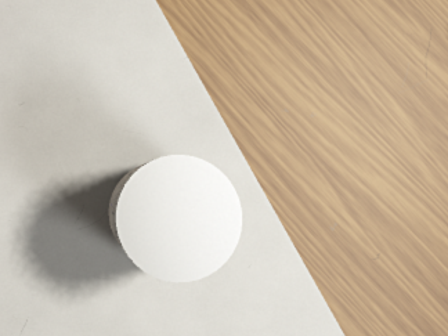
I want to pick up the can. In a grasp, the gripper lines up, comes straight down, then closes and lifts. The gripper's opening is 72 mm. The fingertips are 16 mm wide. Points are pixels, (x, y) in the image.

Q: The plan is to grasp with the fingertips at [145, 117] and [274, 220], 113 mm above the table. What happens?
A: It slips out as the fingers close.
